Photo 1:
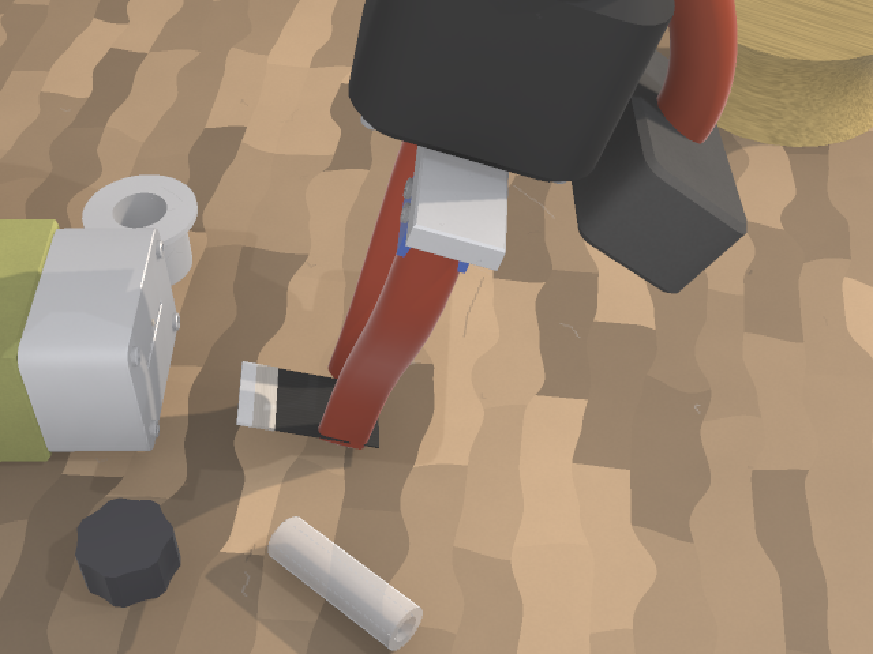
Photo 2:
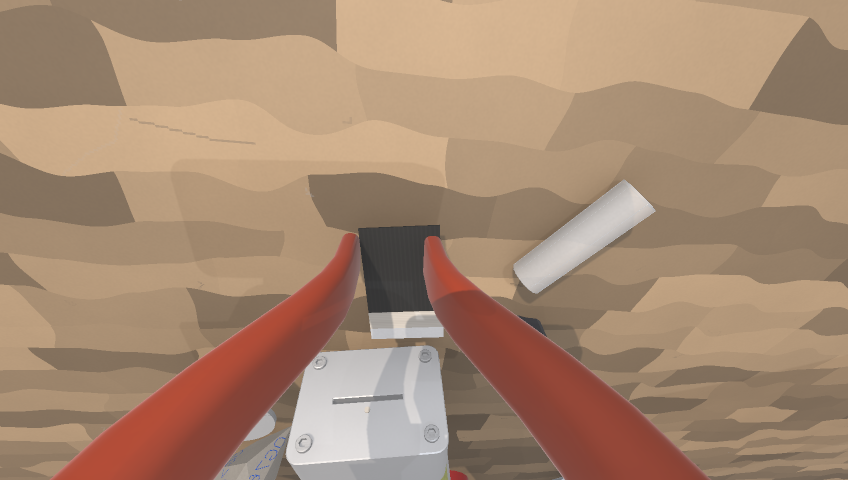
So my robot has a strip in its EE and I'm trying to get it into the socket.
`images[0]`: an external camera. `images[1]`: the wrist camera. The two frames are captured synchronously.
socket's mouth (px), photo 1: (154, 333)
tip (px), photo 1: (239, 392)
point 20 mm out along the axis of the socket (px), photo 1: (228, 332)
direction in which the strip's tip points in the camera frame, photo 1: [-0.96, -0.18, -0.22]
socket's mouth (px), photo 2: (368, 398)
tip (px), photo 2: (407, 337)
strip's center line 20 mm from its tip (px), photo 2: (403, 283)
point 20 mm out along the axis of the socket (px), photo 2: (361, 367)
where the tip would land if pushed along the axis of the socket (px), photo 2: (409, 375)
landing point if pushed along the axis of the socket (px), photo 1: (150, 392)

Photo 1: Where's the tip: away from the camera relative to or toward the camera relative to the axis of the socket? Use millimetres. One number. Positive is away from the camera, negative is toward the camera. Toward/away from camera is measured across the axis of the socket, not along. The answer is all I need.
-4.8

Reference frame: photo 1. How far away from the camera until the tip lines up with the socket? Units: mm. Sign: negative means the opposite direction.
4.8

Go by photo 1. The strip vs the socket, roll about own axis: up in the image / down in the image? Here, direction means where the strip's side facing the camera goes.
up

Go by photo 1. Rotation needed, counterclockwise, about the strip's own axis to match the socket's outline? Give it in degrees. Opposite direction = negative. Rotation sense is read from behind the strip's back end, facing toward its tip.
5

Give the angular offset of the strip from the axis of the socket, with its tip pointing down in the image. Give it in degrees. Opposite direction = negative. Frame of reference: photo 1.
-11

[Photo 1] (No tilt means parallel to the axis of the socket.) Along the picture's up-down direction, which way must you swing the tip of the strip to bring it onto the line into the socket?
Downward

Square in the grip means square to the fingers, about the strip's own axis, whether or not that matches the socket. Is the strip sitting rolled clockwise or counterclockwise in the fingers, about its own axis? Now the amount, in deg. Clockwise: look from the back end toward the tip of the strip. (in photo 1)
6° clockwise

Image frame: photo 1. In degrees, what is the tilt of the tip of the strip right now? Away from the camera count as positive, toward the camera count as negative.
-14°

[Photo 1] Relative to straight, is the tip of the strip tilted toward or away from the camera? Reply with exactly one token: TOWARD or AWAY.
TOWARD

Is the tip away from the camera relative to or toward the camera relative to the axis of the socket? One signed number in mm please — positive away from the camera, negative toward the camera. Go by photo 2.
5.5

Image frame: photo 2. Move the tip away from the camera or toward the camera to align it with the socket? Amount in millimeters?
5.5 mm toward
